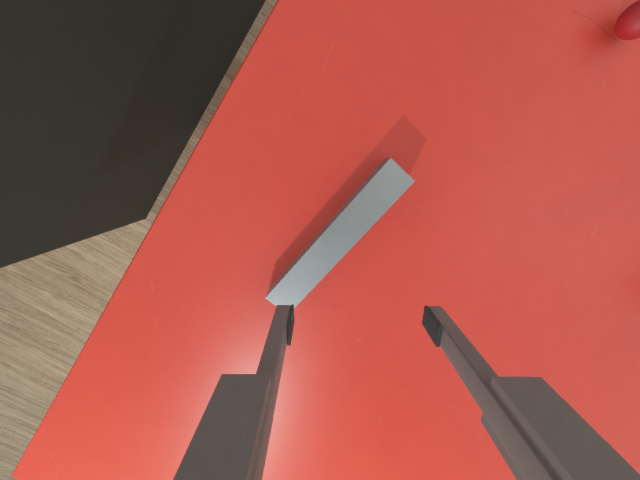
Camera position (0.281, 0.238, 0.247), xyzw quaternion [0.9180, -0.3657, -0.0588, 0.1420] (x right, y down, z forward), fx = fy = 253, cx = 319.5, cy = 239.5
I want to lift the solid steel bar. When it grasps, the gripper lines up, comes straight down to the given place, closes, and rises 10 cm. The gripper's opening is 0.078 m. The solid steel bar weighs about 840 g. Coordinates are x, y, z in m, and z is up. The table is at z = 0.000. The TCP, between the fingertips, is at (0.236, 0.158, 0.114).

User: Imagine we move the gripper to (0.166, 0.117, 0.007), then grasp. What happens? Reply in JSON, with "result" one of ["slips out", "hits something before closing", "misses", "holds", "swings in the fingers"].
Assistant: {"result": "misses"}

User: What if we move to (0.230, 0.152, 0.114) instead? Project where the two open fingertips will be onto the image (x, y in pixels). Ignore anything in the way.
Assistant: (294, 325) and (420, 326)

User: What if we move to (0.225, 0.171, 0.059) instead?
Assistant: (279, 272) and (375, 273)

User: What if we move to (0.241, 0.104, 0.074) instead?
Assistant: (350, 323) and (448, 324)

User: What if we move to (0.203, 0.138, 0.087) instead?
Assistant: (285, 335) and (389, 336)
